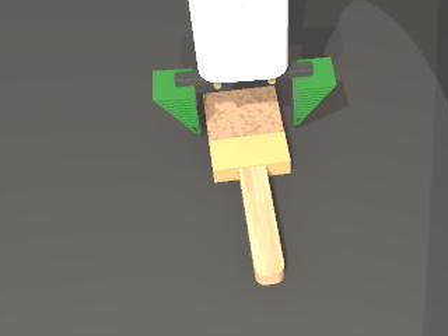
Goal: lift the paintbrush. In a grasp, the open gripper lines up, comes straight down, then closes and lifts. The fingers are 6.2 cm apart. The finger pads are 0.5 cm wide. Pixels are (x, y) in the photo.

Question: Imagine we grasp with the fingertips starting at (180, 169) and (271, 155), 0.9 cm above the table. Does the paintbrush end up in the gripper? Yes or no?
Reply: No
